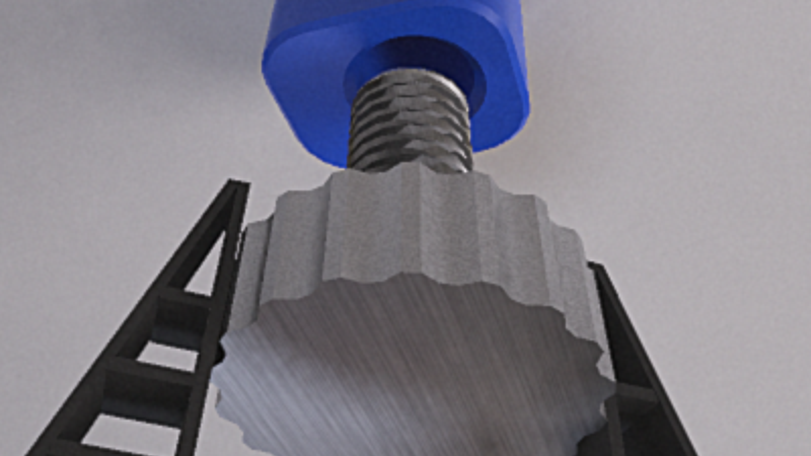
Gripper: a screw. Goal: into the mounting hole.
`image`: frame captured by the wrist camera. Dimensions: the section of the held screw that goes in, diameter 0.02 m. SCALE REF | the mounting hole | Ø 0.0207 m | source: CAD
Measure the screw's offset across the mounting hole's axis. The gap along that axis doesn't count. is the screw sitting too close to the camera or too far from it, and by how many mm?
too close to the camera, 0.8 mm
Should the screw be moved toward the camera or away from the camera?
away from the camera
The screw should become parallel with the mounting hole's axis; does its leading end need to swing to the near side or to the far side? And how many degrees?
4.9 degrees to the near side
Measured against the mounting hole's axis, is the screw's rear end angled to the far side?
No
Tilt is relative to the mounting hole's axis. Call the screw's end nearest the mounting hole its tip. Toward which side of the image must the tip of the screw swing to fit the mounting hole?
Right
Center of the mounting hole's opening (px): (414, 88)
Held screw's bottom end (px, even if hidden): (409, 110)
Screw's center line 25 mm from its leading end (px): (408, 224)
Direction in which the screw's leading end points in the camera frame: [0.05, -0.63, 0.77]
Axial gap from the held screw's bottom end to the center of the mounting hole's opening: 6.2 mm
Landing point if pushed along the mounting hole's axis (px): (410, 84)
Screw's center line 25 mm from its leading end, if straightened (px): (403, 233)
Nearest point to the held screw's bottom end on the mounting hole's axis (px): (413, 114)
